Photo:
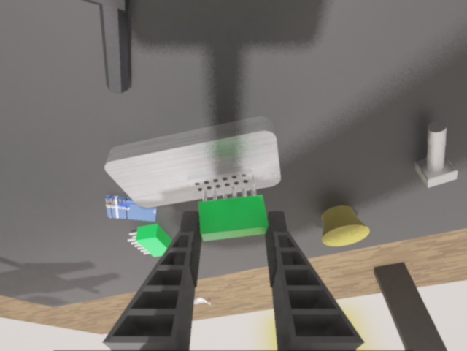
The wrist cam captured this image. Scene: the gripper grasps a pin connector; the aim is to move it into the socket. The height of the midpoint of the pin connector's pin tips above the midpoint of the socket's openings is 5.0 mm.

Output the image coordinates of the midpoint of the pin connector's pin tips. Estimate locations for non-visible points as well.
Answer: [228, 190]
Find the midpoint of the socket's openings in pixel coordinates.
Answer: [221, 183]
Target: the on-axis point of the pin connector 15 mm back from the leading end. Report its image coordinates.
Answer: [232, 216]
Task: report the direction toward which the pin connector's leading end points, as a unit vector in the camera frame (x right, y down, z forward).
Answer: [-0.13, -0.85, 0.51]
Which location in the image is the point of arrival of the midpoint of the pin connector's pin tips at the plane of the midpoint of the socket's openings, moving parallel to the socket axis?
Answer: [228, 182]
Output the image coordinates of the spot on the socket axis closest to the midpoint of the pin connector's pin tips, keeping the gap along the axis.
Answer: [221, 190]
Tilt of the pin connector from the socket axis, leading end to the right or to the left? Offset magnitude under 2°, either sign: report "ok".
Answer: left
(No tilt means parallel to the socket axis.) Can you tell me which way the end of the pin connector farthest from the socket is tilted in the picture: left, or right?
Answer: Right
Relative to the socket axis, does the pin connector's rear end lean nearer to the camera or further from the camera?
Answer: further
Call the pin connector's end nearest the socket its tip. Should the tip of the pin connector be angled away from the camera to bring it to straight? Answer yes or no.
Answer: yes
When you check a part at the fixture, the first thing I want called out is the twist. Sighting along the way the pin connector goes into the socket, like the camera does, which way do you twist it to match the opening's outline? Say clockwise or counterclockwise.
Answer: counterclockwise
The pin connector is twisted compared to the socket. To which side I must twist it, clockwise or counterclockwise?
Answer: Counterclockwise
